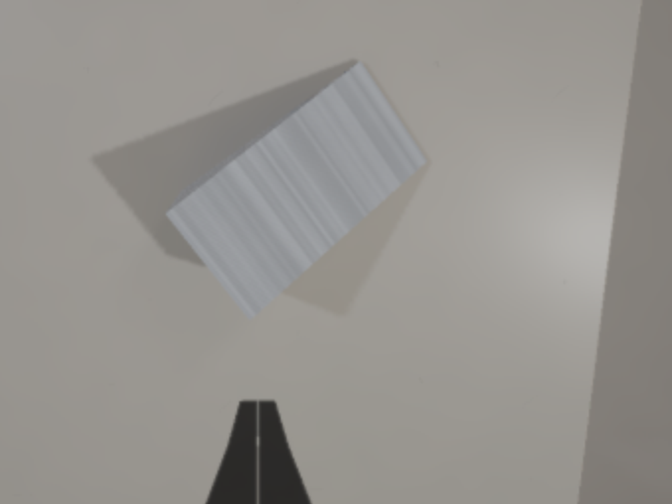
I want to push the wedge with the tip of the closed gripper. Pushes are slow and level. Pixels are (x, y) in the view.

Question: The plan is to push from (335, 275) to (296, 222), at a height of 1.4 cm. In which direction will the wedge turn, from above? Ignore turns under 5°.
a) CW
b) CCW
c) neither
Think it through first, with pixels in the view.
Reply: In the view, it goes mostly up.
The center of mass is at (278, 200).
The push's line passes through the center of mass.
Pushing up, through the center of mass, slides it with almost no turn.
Answer: c
